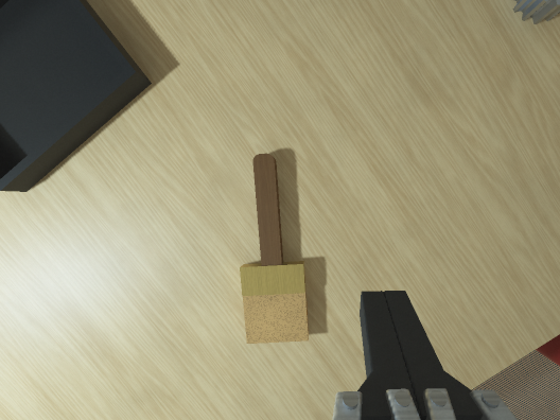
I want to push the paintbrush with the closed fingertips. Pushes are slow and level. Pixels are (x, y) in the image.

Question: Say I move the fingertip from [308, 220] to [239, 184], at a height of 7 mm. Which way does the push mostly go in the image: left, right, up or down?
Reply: left

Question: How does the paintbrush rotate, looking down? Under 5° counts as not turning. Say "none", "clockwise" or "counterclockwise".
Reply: counterclockwise
